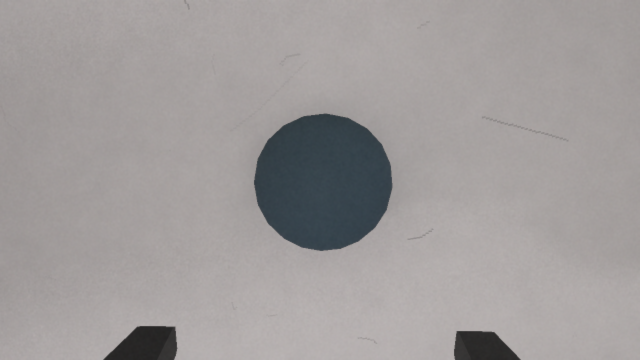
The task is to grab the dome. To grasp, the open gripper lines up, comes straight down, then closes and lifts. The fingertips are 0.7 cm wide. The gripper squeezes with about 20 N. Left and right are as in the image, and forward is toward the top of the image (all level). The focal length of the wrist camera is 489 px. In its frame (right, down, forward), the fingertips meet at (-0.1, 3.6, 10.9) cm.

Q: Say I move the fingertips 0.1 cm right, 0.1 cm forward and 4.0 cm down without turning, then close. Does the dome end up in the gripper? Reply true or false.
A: false
